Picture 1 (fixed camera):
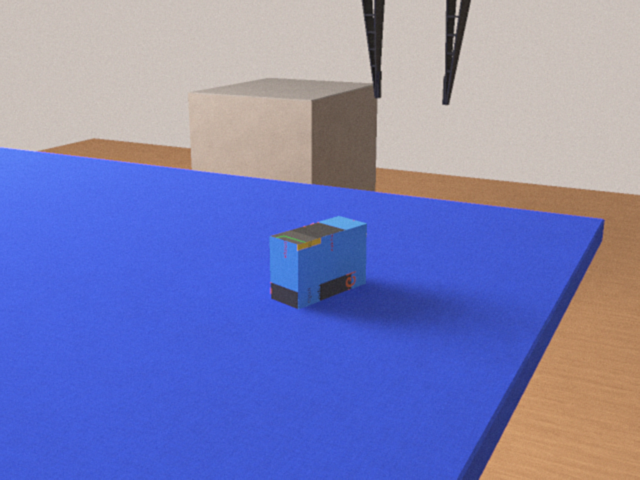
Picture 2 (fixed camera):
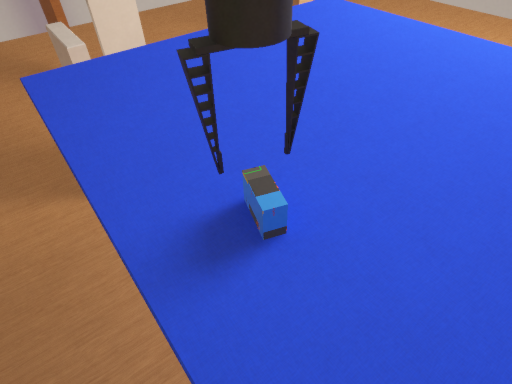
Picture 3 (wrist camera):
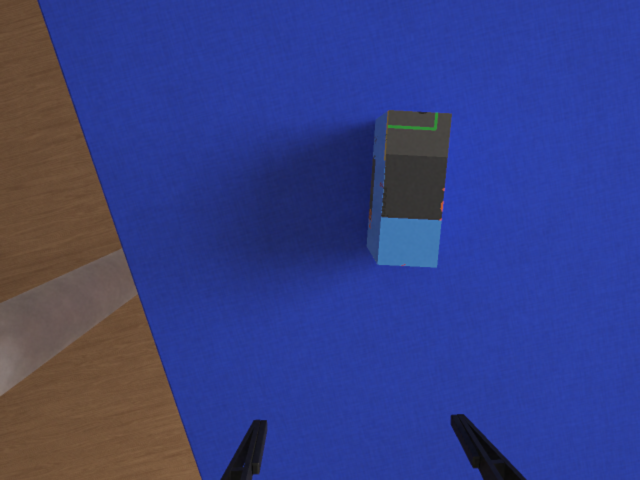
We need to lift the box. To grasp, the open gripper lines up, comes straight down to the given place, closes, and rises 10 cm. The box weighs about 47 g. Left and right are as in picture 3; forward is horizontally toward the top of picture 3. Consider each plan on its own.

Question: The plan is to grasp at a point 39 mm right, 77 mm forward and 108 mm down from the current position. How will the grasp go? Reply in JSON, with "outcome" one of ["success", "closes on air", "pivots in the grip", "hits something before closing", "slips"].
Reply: {"outcome": "closes on air"}

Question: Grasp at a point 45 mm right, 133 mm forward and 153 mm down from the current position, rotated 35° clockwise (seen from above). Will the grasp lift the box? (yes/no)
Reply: no

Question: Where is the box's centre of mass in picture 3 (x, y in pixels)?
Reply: [404, 188]

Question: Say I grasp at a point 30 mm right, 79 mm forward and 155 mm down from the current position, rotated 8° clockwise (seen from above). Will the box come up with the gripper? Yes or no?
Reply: Yes

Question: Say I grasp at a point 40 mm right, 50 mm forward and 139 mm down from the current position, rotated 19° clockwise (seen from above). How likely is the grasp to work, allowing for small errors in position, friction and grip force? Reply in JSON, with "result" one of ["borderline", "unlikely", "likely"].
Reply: {"result": "likely"}

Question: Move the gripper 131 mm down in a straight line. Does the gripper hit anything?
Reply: No

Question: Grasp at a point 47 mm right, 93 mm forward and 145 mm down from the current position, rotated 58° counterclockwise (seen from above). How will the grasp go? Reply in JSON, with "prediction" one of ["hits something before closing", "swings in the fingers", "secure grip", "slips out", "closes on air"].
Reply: {"prediction": "hits something before closing"}

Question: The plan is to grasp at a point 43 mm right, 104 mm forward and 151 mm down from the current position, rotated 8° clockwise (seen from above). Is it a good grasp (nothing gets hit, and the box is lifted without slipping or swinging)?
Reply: Yes

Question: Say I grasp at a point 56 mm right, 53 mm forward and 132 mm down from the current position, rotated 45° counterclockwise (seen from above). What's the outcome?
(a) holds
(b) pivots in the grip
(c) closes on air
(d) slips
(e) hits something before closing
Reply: d

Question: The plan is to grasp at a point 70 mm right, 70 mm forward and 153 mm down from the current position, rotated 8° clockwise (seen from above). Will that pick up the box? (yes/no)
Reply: no

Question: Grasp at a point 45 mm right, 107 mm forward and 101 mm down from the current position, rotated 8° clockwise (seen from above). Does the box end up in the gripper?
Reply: No.
